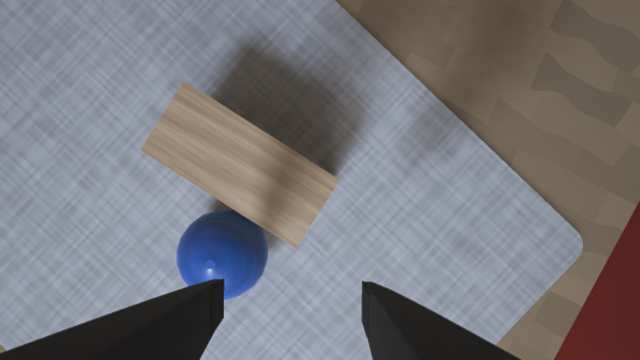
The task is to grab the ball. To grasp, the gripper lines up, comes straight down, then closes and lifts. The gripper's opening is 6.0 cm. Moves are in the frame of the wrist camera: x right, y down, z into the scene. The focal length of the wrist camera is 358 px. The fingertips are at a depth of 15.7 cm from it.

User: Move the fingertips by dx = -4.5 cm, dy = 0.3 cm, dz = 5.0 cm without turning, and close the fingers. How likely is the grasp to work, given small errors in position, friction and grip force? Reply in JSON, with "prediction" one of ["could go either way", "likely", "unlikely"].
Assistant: {"prediction": "could go either way"}

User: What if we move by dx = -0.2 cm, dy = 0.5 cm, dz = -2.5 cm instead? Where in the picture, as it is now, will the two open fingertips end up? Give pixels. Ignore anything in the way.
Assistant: (201, 333) and (364, 335)

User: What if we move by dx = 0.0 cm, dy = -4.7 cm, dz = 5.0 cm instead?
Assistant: (247, 187) and (351, 189)
